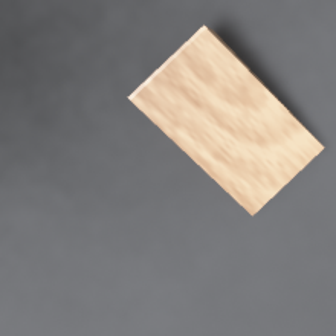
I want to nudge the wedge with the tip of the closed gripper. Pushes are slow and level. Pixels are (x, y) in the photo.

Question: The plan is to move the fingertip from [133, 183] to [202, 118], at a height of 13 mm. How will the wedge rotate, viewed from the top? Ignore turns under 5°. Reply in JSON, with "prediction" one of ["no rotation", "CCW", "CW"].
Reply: {"prediction": "no rotation"}
